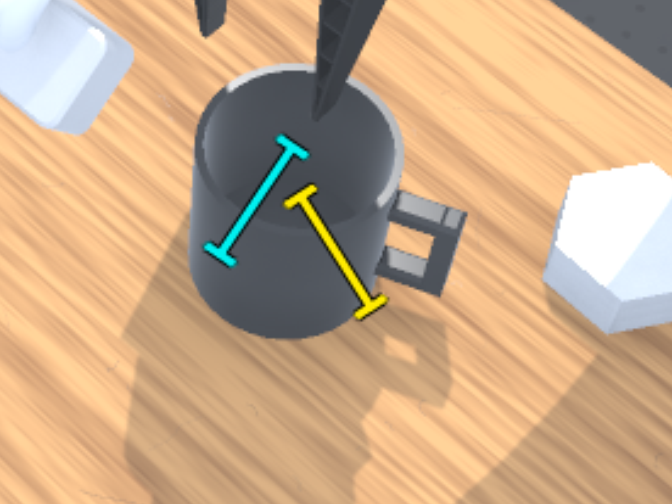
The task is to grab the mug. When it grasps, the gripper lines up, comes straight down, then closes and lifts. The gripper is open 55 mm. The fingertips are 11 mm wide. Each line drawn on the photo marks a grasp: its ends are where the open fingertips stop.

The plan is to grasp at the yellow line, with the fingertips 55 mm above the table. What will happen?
It's held firmly, and lifts cleanly.
